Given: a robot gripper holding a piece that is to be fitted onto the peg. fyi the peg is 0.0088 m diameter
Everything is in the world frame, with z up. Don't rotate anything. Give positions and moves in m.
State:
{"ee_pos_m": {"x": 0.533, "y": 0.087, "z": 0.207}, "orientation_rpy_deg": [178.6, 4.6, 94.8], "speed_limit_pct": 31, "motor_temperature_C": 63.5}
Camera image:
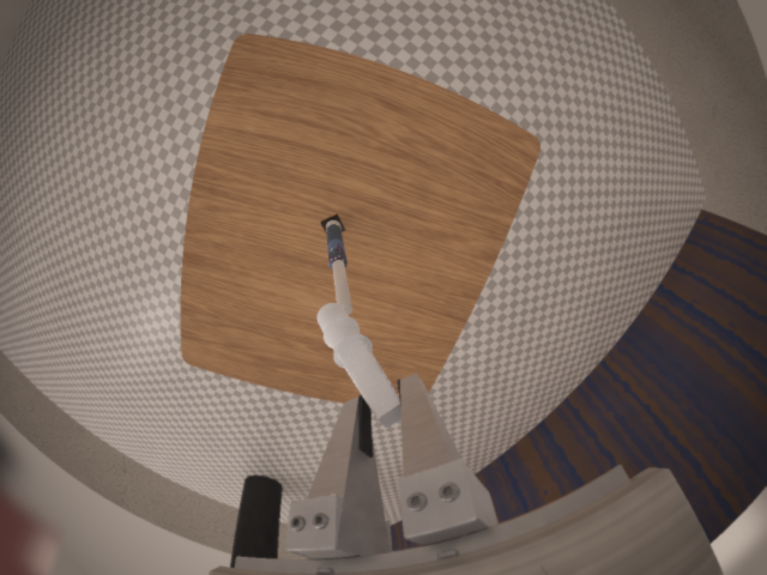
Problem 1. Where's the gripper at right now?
{"x": 0.533, "y": 0.087, "z": 0.207}
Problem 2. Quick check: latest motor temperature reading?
63.5 C
